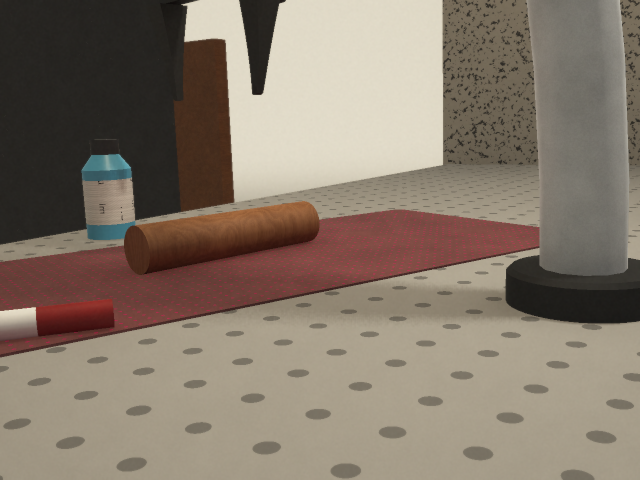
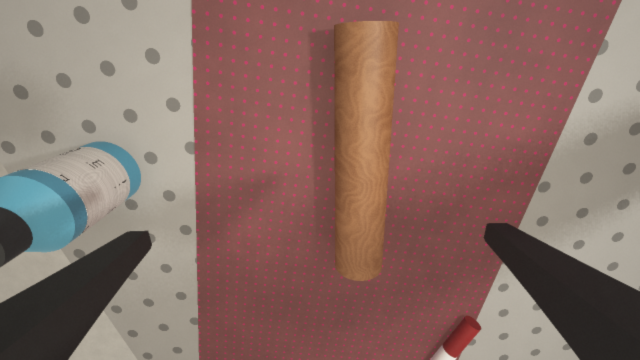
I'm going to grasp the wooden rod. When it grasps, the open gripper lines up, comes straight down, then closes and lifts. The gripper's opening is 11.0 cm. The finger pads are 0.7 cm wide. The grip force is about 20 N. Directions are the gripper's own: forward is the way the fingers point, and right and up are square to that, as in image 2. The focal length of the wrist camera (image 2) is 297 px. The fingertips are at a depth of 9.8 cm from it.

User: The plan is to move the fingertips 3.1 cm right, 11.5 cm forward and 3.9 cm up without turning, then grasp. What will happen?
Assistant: It's held firmly, and lifts cleanly.

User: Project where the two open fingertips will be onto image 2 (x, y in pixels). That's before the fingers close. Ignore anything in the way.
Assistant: (277, 83) and (449, 80)

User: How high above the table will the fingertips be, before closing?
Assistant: 1.7 cm
